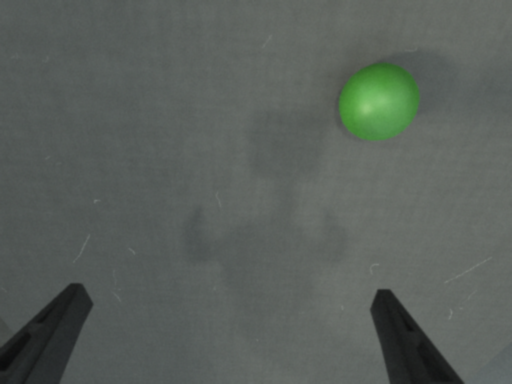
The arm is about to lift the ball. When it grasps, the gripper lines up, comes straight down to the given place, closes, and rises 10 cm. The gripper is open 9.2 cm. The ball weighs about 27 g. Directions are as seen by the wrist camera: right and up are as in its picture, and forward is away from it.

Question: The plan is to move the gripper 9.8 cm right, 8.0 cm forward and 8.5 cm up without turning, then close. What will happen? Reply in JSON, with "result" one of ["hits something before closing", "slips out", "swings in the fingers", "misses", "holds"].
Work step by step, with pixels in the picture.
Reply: Open fingertips: [330, 104] and [489, 105]
Their height above the table: 2.6 cm
Way in: clear.
The fingers overlap it by 1.8 cm from their tips.
Width at the pads: 4.2 cm
Once gripped, the pads press on it about 10° from head-on.
Weight: about 27 g
Center of mass: [377, 103], 0.0 cm horizontally from the middle of where it's gripped
The pads can hold that.
Answer: {"result": "holds"}

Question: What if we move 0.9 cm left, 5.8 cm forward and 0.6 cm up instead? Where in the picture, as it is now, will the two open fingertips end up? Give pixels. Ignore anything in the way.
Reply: [133, 244] and [312, 247]
